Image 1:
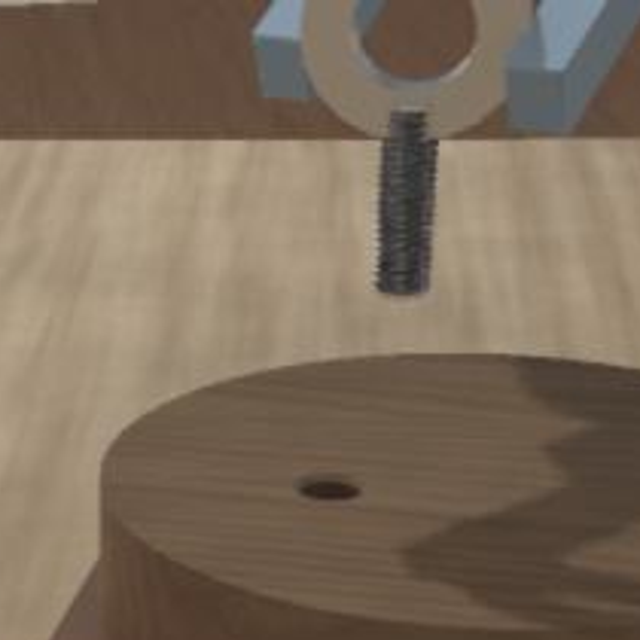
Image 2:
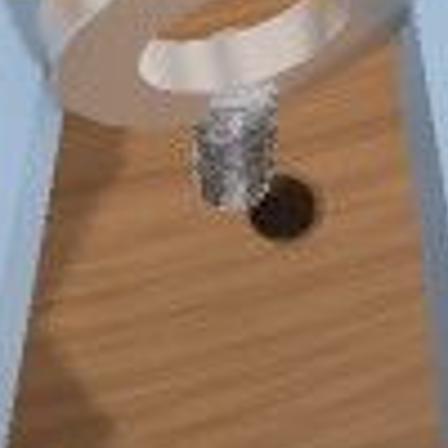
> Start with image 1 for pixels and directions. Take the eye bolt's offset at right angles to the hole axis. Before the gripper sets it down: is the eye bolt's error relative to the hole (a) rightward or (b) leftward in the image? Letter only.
a
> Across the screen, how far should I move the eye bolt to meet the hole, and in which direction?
8.4 mm to the left
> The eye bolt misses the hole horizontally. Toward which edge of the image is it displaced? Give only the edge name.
right
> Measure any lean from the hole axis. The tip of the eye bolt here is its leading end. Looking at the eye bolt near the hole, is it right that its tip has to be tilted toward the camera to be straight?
Yes
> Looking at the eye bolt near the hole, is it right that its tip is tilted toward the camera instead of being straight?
No
